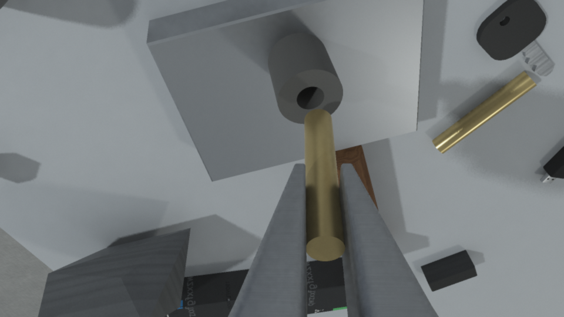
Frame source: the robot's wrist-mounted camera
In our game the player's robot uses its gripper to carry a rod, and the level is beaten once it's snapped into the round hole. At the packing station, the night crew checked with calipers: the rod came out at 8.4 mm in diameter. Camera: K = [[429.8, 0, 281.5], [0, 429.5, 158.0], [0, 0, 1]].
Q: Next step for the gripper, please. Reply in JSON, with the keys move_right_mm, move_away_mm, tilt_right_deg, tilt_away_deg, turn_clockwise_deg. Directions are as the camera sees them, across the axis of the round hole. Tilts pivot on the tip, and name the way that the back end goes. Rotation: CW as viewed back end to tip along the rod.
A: {"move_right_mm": 0.0, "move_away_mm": -3.3, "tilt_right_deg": 9, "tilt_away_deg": 9, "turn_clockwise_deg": 0}
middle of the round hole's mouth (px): (310, 98)
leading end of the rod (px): (318, 120)
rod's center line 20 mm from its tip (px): (320, 162)
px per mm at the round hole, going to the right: 3.2
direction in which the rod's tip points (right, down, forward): [0.03, -0.63, 0.78]
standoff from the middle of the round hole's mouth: 7.4 mm
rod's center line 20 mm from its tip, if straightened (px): (334, 167)
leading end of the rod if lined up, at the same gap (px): (315, 112)
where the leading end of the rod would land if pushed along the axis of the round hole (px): (313, 105)
